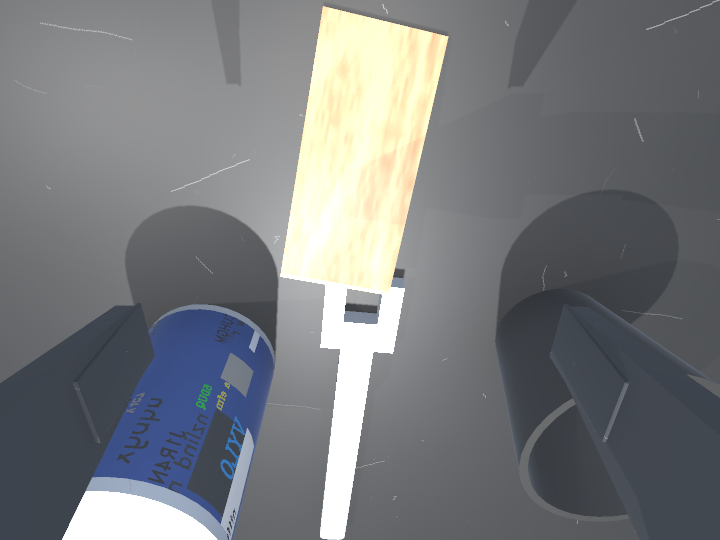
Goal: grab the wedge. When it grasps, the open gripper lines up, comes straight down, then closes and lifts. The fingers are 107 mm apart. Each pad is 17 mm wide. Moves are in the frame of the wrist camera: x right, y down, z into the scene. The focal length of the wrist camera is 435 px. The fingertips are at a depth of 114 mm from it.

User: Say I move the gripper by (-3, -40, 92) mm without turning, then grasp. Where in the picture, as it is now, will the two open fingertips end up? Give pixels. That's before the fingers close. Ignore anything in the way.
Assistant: (237, 218) and (463, 219)

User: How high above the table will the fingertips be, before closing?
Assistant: 7 mm

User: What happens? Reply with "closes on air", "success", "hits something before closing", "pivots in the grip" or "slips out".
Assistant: success
